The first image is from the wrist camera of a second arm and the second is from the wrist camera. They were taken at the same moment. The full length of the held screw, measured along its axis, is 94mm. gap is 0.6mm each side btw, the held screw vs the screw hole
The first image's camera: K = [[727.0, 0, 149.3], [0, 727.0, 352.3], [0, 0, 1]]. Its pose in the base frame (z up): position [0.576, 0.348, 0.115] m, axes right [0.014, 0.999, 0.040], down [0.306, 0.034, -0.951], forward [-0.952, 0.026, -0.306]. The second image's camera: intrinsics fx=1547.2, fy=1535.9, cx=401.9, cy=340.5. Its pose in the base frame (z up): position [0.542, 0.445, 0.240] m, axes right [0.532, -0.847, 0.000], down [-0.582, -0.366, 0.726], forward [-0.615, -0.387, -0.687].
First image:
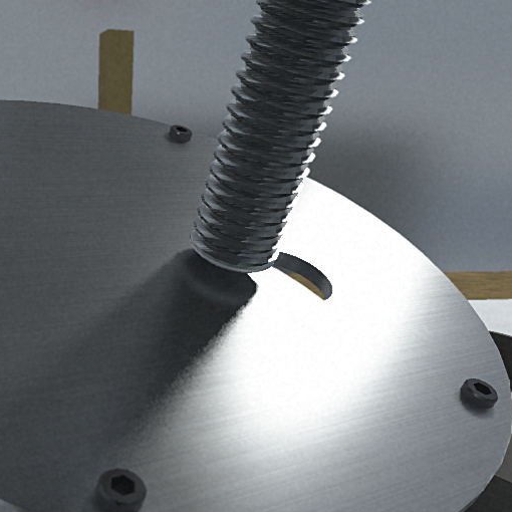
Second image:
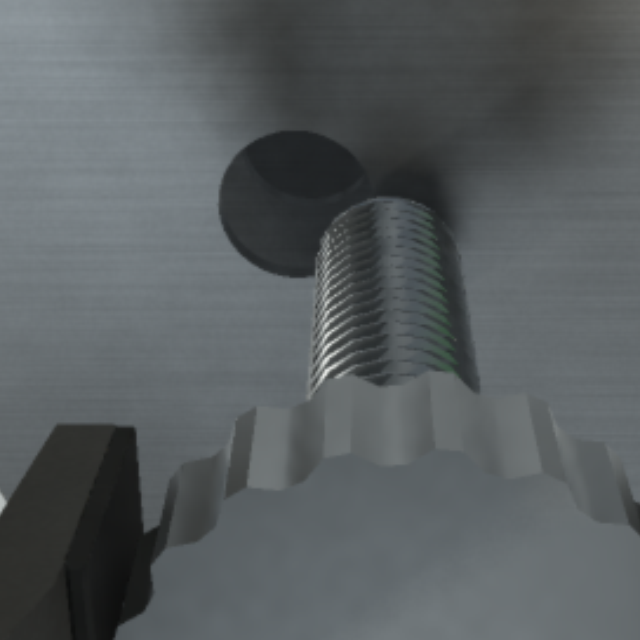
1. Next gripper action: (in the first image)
Tilt the held screw's rear end 2° right, pivoting on its tip. Shift the held screw 13.6 mm right and 4.4 mm farther from the camera. Then push it straight in.
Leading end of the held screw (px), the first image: x=231, y=250
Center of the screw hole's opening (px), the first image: x=288, y=275
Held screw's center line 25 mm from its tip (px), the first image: x=266, y=142
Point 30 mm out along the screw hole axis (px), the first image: x=342, y=151
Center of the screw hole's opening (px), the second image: x=296, y=205
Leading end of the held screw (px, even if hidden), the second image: x=388, y=261
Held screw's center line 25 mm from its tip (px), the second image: x=391, y=340
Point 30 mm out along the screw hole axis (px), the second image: x=280, y=286
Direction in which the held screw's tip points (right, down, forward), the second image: [-0.02, -0.43, 0.90]
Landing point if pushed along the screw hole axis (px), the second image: x=388, y=254
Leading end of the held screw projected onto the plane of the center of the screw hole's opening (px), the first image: x=227, y=261
